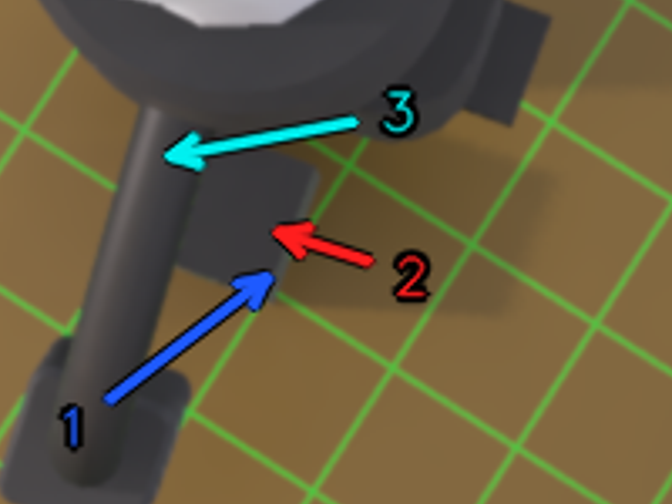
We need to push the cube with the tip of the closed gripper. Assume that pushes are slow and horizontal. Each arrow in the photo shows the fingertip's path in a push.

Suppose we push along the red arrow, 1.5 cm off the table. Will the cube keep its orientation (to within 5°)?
Yes

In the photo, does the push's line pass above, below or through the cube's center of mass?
Through it

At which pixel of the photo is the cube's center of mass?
(228, 212)

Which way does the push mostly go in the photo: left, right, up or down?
left
